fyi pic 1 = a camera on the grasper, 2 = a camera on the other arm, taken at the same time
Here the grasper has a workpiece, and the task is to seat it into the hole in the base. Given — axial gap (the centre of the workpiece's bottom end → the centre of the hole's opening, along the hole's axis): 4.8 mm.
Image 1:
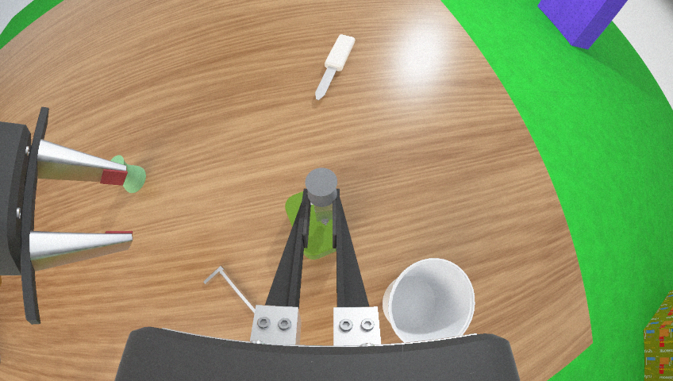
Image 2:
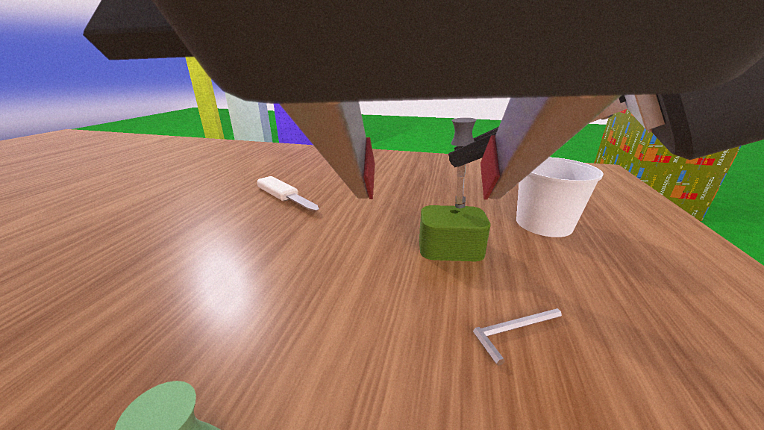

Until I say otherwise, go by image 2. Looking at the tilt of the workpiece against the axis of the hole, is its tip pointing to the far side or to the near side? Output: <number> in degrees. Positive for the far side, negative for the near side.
2
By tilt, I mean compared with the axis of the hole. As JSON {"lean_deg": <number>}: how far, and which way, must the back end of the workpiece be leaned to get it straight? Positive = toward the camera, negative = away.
{"lean_deg": -2}
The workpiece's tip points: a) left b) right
b
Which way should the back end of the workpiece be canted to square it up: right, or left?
It should be canted right.
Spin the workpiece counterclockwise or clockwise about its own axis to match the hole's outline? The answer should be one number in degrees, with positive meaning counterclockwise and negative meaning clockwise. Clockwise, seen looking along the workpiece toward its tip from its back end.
14
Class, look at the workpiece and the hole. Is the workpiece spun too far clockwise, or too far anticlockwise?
clockwise
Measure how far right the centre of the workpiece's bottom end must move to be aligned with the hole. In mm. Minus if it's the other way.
-3.4
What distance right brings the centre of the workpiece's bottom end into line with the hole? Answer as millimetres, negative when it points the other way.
-3.4
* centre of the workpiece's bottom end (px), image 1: (324, 219)
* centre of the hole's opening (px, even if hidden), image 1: (324, 216)
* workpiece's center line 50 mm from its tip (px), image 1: (322, 192)
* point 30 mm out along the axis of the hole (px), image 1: (325, 204)
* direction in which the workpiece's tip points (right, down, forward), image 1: [0.00, 0.39, 0.92]
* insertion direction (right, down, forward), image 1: [-0.04, 0.34, 0.94]
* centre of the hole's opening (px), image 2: (454, 211)
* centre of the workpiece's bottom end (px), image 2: (459, 206)
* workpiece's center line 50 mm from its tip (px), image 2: (462, 141)
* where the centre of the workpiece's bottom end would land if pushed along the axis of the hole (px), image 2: (458, 212)
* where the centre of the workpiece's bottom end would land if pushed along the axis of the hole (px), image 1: (324, 221)
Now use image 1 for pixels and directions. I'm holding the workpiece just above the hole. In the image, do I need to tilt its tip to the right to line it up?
No
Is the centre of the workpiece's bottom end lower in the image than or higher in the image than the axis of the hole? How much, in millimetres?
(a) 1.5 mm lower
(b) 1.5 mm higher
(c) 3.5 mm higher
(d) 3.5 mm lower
d
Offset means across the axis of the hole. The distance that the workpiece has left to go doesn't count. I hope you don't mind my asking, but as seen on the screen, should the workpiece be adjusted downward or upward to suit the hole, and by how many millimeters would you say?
Upward, 3.5 mm
